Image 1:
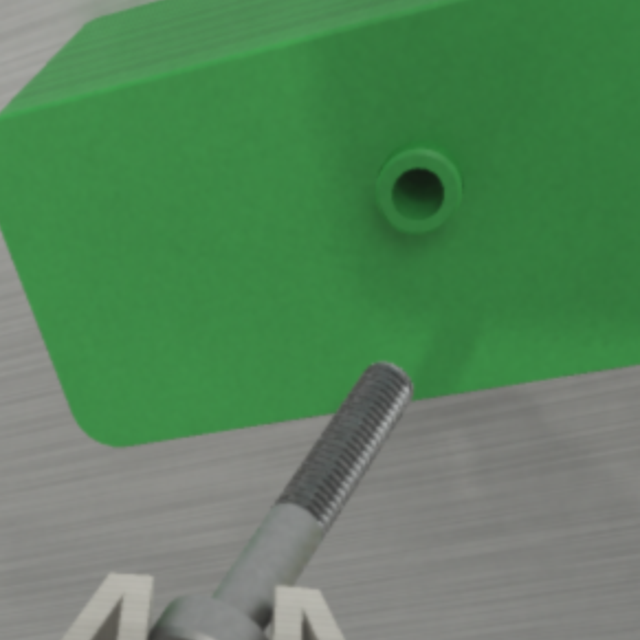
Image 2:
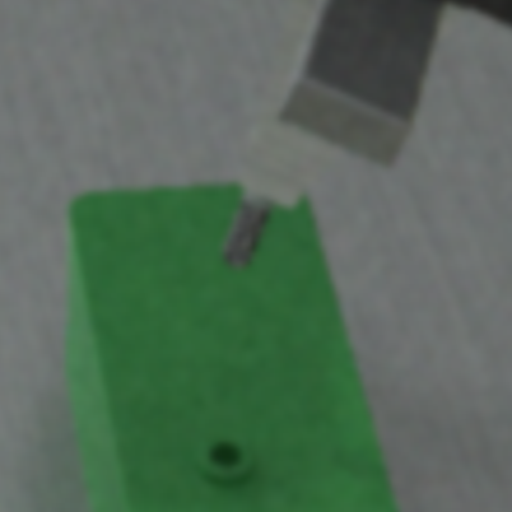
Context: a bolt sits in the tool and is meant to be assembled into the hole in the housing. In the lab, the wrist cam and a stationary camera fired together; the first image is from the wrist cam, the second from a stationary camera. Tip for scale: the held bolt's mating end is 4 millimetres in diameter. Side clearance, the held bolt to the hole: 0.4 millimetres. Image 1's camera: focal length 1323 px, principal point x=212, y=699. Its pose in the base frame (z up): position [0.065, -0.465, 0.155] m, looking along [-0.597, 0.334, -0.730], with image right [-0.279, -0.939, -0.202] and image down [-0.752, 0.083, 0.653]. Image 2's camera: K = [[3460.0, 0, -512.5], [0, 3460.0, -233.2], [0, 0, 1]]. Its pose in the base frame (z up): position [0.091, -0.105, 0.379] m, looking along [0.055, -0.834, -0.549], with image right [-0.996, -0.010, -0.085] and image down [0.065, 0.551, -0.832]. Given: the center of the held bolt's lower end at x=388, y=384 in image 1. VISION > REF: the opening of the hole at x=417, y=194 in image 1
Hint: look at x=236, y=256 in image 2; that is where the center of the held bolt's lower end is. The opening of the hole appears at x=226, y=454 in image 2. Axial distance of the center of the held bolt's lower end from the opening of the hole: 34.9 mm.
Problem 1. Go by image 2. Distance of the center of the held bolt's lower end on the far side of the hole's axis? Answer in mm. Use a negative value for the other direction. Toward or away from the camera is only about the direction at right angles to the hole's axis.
1.1
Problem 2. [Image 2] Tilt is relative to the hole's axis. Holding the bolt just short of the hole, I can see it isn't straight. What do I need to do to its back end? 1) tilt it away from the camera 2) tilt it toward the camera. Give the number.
1
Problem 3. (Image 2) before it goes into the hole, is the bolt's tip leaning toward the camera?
no
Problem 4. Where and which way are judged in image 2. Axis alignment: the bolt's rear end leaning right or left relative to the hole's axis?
Right
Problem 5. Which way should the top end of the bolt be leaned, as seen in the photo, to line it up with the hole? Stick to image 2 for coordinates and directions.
Left
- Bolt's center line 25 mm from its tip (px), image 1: x=225, y=632
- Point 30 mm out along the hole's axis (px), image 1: x=381, y=349
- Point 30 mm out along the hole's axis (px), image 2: x=233, y=289
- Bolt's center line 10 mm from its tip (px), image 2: x=251, y=216
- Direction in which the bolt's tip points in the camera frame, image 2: [-0.02, 0.61, 0.79]
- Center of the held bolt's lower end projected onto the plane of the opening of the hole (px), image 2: x=228, y=449
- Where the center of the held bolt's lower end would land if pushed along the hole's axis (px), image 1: x=429, y=196
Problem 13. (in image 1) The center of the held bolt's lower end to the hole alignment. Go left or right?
Left
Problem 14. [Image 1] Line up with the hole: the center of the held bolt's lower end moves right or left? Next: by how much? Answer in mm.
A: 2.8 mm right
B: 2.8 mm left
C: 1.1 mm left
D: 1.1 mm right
C
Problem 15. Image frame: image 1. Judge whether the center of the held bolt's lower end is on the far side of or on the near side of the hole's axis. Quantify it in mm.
0.0 mm
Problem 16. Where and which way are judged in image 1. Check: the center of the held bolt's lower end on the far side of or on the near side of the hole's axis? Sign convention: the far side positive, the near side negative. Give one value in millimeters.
0.0
